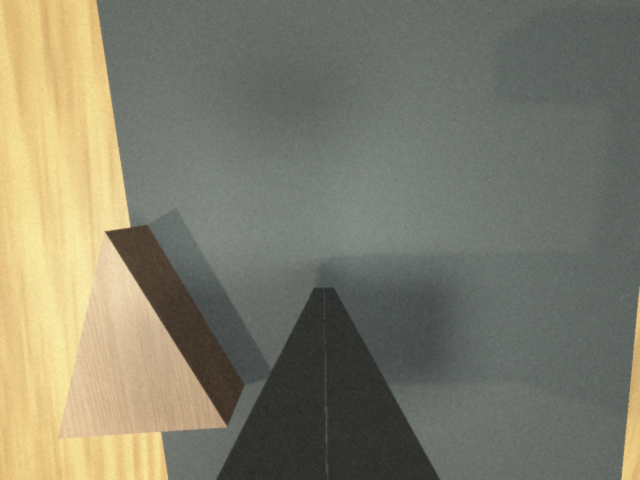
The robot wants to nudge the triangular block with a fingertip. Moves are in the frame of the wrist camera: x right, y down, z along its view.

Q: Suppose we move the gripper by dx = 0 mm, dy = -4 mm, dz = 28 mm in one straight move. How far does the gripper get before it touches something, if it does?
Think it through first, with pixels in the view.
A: Path of the gripper's tip: [324, 298] to [323, 280]
Height above the table: 24 mm to -5 mm
After 22 mm, a finger hits the table at [324, 292].
Answer: About 22 mm
